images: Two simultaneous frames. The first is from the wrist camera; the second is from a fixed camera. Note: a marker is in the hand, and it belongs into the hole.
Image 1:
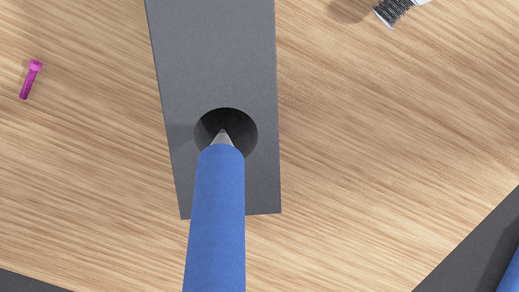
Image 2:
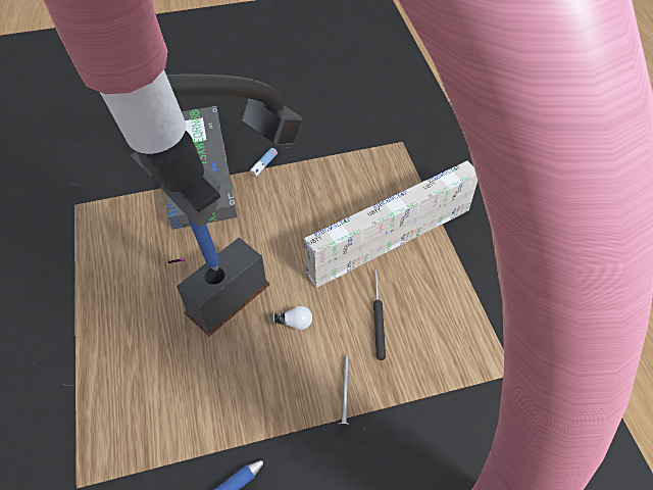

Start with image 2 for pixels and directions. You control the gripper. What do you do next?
Swing the marker's back end 3° right, pivoting on its leading end. Move the marker 3.0 mm left. Then push it straight in.
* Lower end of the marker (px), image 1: x=222, y=130
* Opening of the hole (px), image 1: x=226, y=136
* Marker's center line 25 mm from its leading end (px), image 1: x=219, y=185
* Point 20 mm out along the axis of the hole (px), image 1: x=225, y=174
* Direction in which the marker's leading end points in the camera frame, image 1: [-0.03, -0.57, 0.82]
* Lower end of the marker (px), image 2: x=216, y=271
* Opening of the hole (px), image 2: x=214, y=275
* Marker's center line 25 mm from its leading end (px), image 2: x=210, y=256
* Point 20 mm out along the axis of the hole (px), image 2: x=211, y=263
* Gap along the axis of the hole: 3.0 mm
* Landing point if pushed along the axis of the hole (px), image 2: x=217, y=273
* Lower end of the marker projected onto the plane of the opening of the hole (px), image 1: x=222, y=125
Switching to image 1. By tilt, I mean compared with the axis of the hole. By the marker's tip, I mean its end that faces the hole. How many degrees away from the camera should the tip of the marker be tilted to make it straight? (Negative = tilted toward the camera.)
3°
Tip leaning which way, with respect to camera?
Toward the camera.
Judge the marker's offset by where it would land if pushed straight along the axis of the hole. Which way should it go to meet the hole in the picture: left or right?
Right
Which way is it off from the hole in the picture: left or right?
Left
